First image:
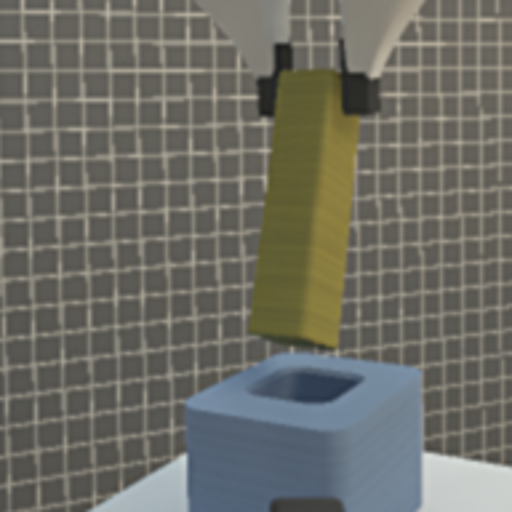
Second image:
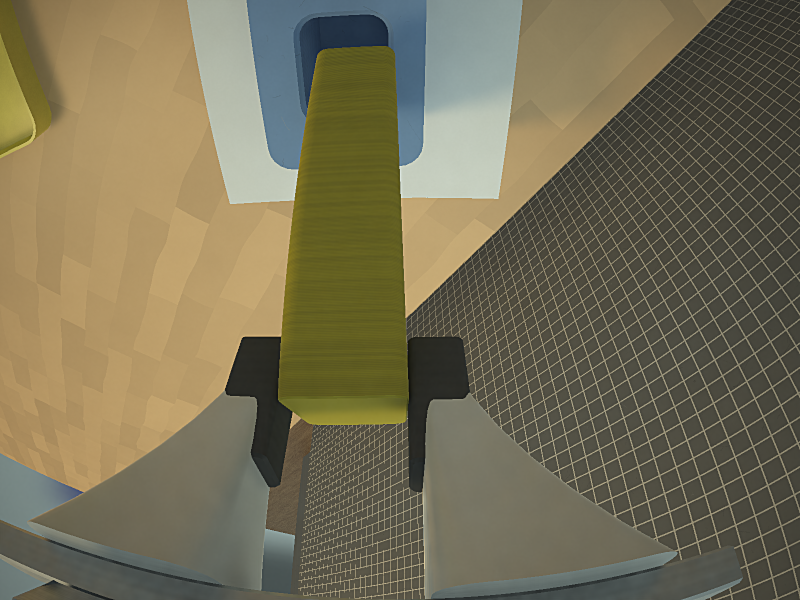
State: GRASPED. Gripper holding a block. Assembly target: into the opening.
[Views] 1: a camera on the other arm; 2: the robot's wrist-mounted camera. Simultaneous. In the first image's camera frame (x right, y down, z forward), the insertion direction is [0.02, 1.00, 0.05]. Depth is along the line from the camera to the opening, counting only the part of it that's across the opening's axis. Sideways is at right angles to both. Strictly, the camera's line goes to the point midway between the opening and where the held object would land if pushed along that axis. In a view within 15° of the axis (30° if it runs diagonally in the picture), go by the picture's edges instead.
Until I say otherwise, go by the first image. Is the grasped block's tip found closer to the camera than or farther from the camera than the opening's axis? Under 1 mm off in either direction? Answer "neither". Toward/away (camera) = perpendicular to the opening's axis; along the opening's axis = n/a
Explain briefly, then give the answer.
The first image: tip at (293, 342), opening at (305, 383)
The second image: tip at (358, 87), opening at (344, 69)
Let g be the gap along the axis, d the offset away from the first image's camera, and s the offset to the right in the first image
s ≈ -3.6 mm
In the first image it looks 12.7 mm out along the axis: 0.96 g + 0.28 d = 12.7
In the second image it looks 5.5 mm across the axis (right is positive): 0.77 d - 0.64 s = 5.5
Solving: g = 12.0 mm, d = 4.2 mm
=> Farther

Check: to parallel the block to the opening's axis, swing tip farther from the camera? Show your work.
If it were straight, the block would be seen about 76° from end-on
It's seen about 96° from end-on
Its tail end leans 96 - 76 = 20° farther from the camera, so its tip points closer to the camera
=> Yes

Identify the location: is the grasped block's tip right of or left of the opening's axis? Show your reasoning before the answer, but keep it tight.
Tip at (293, 342), opening at (305, 383)
Gap along the axis ≈ 12.0 mm
Pushed straight in, it lands at (293, 380)
Its miss has a component of 11.7 px left
Scale that way ≈ 3.25 px/mm
Offset = 11.7 / 3.25 = 3.6 mm
=> Left
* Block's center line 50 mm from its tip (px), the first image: (310, 188)
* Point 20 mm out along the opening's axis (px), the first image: (304, 319)
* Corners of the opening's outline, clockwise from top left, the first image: (242, 392), (290, 365), (366, 376), (322, 404)
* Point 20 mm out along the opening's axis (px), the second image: (336, 89)
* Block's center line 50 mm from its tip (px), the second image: (352, 237)
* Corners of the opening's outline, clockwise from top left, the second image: (296, 19), (387, 14), (389, 118), (307, 122)
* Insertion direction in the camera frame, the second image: [-0.02, -0.71, 0.70]
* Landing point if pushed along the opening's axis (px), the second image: (361, 75)
